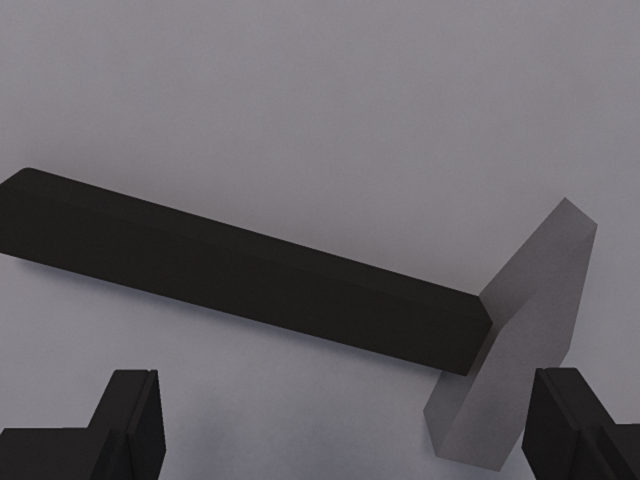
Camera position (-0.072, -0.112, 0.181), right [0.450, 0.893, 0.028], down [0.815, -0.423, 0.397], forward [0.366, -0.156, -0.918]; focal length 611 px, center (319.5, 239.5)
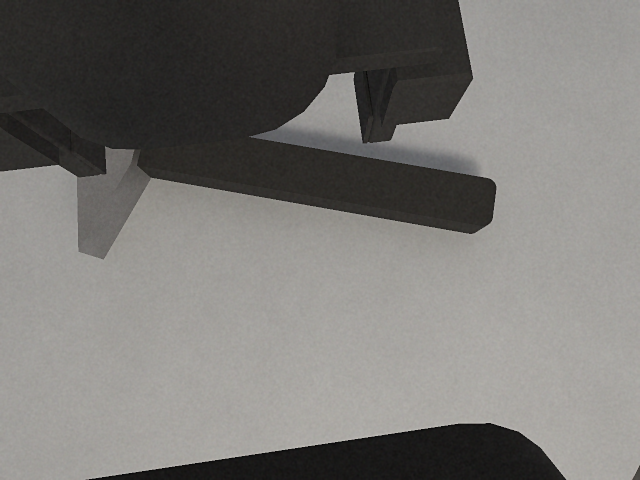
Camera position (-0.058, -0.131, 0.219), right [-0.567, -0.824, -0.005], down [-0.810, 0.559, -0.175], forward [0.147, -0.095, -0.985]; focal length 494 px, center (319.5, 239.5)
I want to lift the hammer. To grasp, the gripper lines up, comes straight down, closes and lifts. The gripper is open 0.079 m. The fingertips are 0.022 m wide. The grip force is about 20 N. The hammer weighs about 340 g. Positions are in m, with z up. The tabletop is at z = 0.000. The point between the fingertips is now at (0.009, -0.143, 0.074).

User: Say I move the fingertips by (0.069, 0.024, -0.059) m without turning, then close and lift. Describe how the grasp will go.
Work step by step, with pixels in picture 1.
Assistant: Open fingertips: (371, 415) and (601, 414)
Their height above the table: 0.015 m
Way in: clear.
The fingers overlap it by 0.008 m from their tips.
Width at the pads: 0.029 m
Once gripped, the pads press on it head-on.
Weight: about 340 g
Center of mass: (479, 349), 0.024 m horizontally from the middle of where it's gripped
The pads can hold that.
Answer: It's held firmly, and lifts cleanly.
